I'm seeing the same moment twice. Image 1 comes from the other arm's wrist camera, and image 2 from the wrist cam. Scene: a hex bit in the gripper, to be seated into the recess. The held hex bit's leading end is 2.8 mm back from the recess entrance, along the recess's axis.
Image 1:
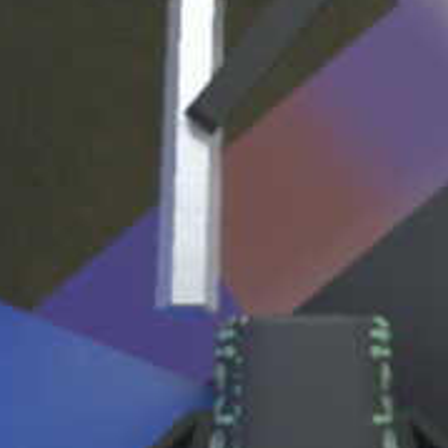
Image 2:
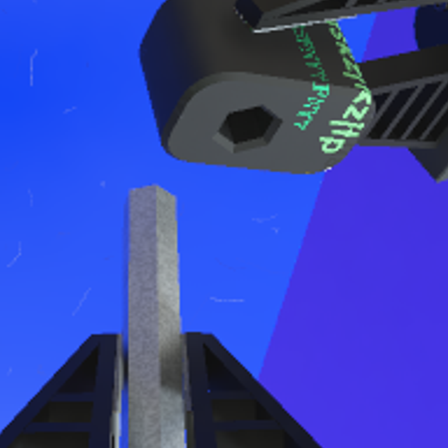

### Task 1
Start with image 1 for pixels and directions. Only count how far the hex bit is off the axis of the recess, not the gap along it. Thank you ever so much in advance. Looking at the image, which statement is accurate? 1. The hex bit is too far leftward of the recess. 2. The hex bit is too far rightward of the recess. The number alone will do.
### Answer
1
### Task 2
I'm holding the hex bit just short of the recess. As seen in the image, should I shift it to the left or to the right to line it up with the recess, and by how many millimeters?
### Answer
To the right, 17.4 mm
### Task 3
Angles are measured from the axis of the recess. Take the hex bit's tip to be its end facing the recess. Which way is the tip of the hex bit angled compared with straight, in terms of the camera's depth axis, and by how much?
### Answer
Toward the camera, 11°
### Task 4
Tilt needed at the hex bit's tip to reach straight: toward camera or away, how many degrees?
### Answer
Away, 11°
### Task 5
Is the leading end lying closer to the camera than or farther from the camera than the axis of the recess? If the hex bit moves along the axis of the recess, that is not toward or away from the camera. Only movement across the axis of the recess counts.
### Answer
Farther
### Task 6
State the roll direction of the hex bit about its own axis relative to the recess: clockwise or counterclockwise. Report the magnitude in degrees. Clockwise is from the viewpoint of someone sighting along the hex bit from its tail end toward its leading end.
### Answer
Counterclockwise, 7°
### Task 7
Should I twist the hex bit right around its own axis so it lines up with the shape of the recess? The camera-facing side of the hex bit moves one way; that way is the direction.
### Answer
No
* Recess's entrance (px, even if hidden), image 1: (298, 326)
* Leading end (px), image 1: (186, 314)
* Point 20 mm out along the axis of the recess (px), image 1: (298, 195)
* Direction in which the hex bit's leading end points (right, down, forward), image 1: [0.01, 0.89, -0.47]
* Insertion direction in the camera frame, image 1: [0.00, 0.96, -0.30]
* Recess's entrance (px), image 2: (247, 129)
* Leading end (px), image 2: (149, 199)
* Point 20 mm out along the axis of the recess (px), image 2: (277, 219)
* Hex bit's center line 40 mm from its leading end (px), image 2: (151, 399)
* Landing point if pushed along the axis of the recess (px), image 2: (146, 187)
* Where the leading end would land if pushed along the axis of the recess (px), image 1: (186, 332)
